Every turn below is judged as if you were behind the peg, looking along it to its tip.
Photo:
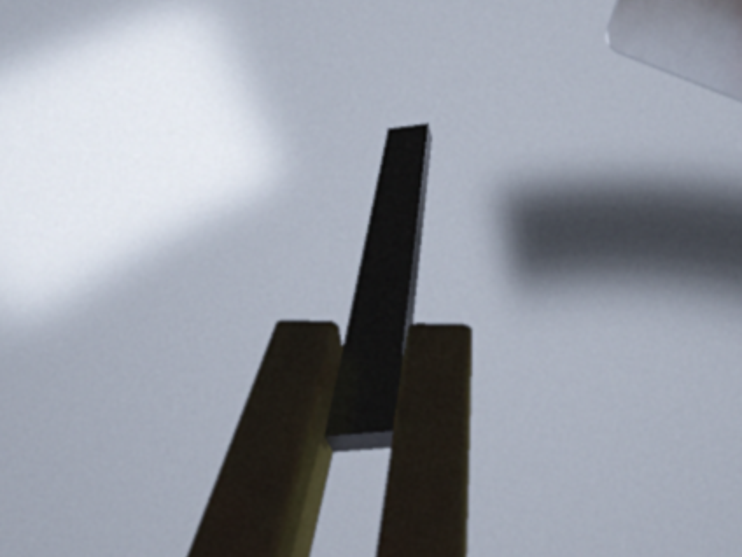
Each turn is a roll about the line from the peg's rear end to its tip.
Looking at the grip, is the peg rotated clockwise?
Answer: No
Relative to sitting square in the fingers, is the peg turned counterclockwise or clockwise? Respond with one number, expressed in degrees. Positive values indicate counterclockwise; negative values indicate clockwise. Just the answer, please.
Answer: +9
